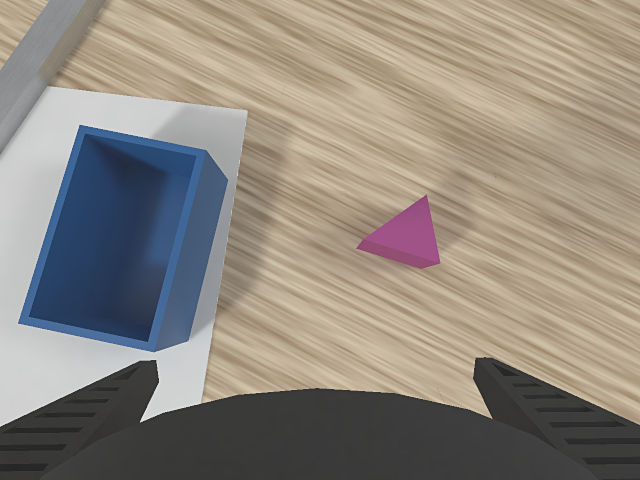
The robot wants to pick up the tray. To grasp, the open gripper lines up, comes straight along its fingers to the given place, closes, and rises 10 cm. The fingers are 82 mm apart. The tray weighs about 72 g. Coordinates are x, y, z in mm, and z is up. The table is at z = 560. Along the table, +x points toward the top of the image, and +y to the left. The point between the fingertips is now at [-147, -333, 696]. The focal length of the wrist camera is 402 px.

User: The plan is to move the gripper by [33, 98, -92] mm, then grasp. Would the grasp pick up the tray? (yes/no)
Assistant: yes

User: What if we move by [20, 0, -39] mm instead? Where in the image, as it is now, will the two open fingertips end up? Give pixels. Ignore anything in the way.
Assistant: [203, 296] and [429, 294]

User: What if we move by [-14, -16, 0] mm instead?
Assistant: [218, 427] and [540, 424]

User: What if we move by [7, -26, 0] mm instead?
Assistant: [258, 344] and [570, 342]
